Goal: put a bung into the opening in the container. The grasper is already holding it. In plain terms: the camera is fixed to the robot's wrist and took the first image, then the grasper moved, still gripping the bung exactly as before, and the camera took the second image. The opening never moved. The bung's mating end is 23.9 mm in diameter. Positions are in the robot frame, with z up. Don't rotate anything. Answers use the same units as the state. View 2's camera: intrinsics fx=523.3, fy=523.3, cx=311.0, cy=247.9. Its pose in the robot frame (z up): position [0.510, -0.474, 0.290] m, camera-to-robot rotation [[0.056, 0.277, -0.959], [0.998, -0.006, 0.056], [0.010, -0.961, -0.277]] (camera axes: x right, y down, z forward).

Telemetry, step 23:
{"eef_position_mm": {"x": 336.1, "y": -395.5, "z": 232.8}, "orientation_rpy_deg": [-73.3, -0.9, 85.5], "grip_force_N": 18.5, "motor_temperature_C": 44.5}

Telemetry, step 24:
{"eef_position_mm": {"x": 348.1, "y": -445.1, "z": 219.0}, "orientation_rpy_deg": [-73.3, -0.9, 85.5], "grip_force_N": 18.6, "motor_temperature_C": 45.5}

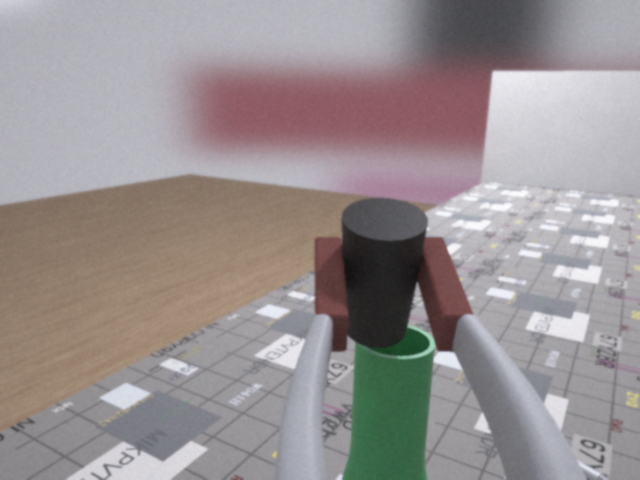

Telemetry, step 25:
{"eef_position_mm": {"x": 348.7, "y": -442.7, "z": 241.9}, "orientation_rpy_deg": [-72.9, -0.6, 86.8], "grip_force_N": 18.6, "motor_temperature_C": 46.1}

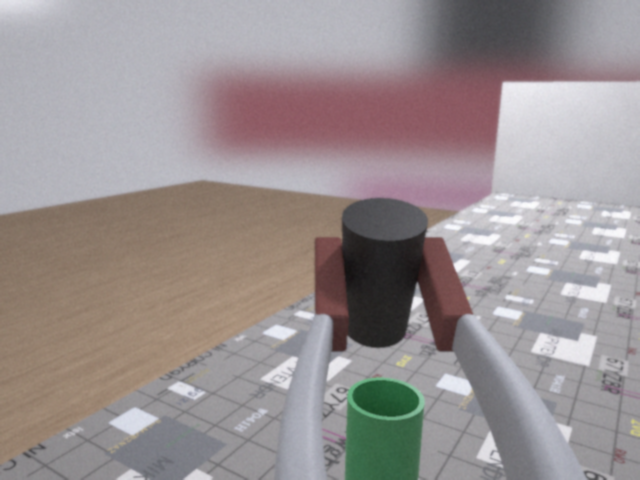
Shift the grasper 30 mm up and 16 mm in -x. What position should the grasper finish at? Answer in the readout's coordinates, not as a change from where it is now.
{"x": 332.7, "y": -442.7, "z": 271.9}
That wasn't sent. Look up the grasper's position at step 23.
{"x": 336.1, "y": -395.5, "z": 232.8}
